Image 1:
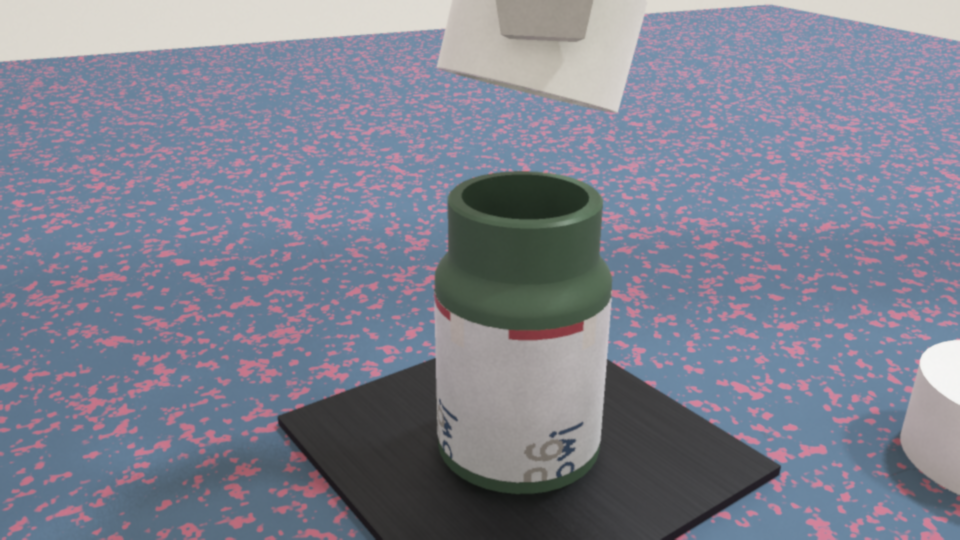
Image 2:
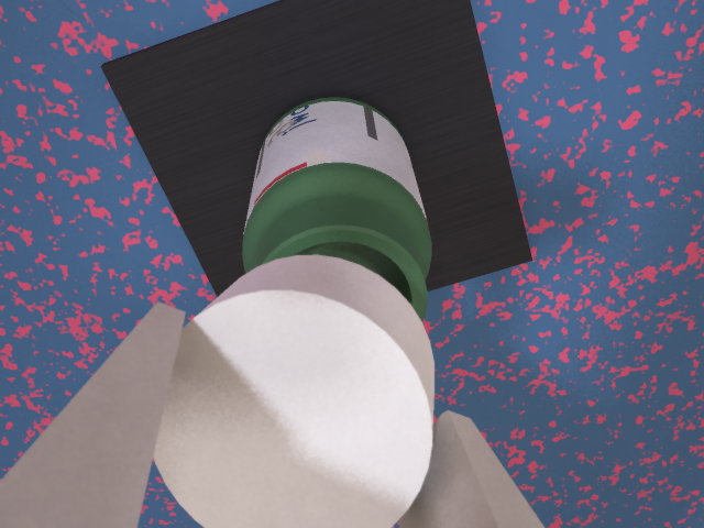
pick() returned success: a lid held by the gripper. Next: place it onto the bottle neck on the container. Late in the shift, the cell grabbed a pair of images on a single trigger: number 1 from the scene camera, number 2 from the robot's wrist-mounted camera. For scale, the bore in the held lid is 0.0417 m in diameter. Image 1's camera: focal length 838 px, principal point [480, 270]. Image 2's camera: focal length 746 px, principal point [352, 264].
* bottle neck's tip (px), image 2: [339, 305]
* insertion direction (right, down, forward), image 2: [-0.04, -0.50, 0.87]
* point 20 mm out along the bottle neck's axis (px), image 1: [527, 118]
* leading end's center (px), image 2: [314, 371]
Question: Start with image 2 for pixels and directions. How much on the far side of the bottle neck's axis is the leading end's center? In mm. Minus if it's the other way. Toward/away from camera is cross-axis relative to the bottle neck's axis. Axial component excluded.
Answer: -1.7
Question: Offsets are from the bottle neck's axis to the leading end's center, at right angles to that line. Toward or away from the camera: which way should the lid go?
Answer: Away from the camera
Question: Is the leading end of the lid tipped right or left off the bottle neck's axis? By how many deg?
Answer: 9° right
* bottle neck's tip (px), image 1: [525, 195]
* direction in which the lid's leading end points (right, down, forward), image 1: [-0.24, 0.95, 0.19]
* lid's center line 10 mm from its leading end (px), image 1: [536, 50]
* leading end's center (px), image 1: [526, 91]
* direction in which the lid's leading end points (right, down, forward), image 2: [0.12, -0.22, 0.97]
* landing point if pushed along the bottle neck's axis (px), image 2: [315, 299]
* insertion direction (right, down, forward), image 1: [0.00, 0.90, 0.43]
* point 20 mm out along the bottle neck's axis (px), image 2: [341, 360]
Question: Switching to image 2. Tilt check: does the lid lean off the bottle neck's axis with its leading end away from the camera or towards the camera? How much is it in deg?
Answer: 17° away
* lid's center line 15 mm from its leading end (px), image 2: [299, 402]
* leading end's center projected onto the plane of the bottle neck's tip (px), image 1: [524, 187]
